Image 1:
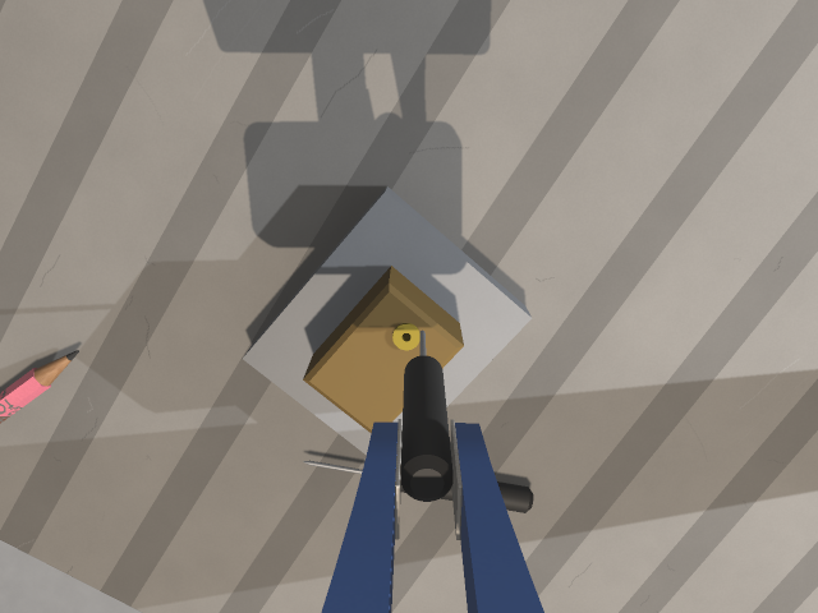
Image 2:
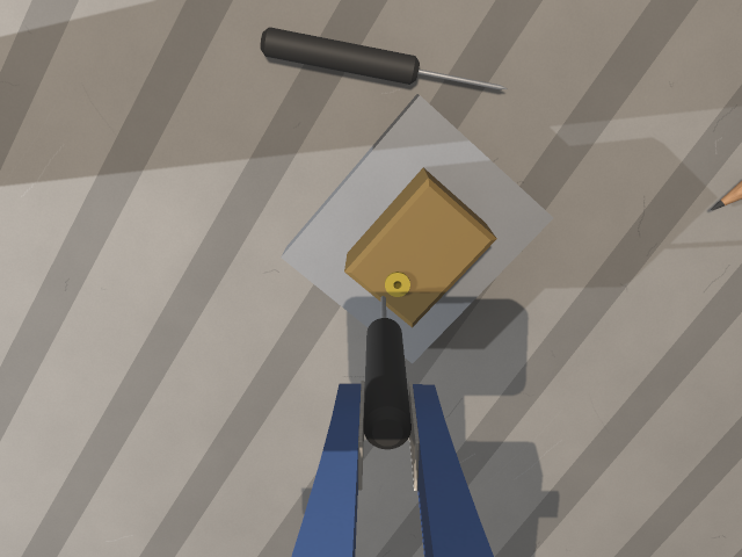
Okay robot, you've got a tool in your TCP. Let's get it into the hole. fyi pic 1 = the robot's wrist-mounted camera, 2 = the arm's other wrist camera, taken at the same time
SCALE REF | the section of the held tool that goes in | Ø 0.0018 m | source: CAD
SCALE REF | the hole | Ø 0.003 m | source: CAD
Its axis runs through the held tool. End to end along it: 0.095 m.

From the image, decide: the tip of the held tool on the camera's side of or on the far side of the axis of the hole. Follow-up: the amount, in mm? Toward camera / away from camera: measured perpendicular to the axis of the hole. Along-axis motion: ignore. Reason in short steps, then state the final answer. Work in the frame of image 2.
Image 2: tip at (383, 296), hole at (397, 285)
Image 1: tip at (422, 330), hole at (406, 337)
Let g be the gap along the axis, d the offset away from image 2's camera, and s the offset to the right in image 2
s ≈ -5.4 mm
In image 2 it looks 3.4 mm out along the axis: 0.31 g + 0.95 d + 0.03 s = 3.4
In image 1 it looks -2.4 mm out along the axis: 0.32 g - 0.94 d + 0.1 s = -2.4
Solving: g = 2.7 mm, d = 2.9 mm
Final answer: 2.9 mm to the far side
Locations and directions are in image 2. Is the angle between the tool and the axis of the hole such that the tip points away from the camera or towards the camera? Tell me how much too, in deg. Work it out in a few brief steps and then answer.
If it were straight, the tool would be seen about 19° from end-on
It's seen about 18° from end-on
Its back end leans 19 - 18 = 1° towards the camera, so its tip points away from the camera
Final answer: 1 degree away
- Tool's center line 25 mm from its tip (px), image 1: (423, 358)
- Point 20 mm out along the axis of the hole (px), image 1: (405, 358)
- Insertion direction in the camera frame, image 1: [0.01, -0.28, 0.96]
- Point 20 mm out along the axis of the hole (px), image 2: (399, 303)
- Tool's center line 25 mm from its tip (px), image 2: (383, 320)
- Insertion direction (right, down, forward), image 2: [0.01, -0.30, 0.95]
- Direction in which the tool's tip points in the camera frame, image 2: [0.01, -0.29, 0.96]
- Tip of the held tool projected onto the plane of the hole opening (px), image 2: (383, 293)
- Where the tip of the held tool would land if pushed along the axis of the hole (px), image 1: (422, 327)
